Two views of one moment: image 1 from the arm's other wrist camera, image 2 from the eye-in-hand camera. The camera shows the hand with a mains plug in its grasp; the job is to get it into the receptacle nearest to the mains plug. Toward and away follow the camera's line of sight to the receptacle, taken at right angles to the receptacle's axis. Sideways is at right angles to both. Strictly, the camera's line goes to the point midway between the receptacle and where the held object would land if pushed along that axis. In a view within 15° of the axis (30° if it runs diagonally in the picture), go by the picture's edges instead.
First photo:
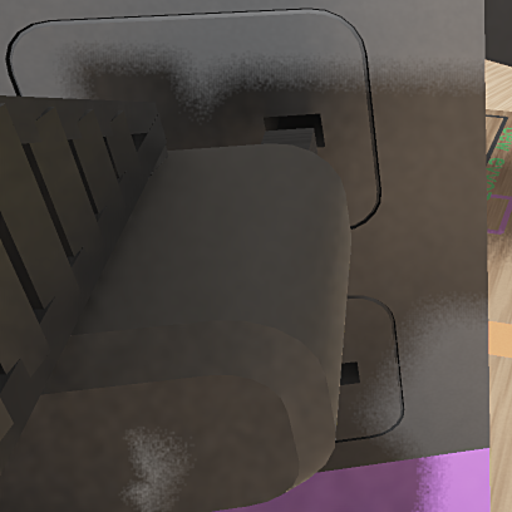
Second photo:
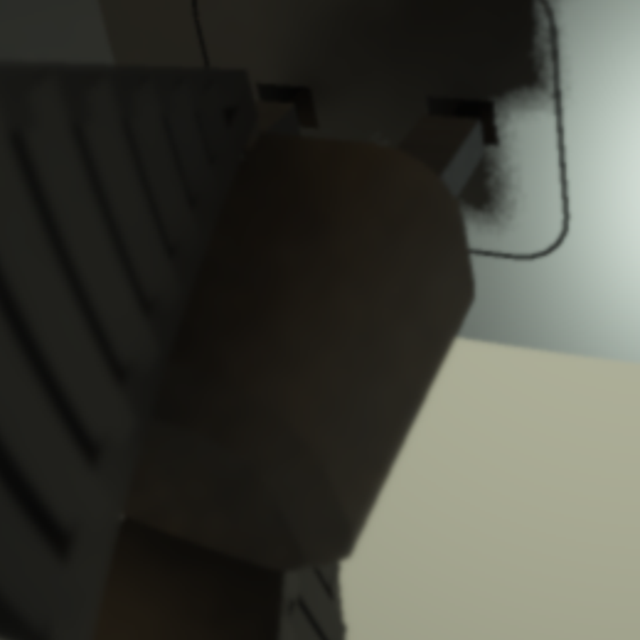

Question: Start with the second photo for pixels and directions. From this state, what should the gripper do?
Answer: It's lined up and straight, so guide it straight in.
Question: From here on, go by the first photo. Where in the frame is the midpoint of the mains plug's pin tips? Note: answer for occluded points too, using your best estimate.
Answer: [207, 146]
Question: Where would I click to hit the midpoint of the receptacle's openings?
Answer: [212, 138]
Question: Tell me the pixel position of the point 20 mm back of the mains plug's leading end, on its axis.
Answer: [163, 237]
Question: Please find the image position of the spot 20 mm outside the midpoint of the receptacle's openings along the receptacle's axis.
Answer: [170, 224]
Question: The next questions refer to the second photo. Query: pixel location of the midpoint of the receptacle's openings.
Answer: [370, 113]
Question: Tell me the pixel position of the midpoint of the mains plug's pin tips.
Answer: [361, 123]
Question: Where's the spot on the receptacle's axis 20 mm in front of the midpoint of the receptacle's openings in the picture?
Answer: [277, 217]
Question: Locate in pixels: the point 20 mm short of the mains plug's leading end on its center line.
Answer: [266, 232]
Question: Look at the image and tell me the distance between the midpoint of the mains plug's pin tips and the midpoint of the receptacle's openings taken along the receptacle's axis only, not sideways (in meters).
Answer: 0.0023
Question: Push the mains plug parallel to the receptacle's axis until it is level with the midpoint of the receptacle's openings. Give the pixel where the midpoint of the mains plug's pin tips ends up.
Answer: [370, 113]
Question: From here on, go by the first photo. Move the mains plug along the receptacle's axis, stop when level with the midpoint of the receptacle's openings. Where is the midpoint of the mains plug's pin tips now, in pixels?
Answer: [211, 138]
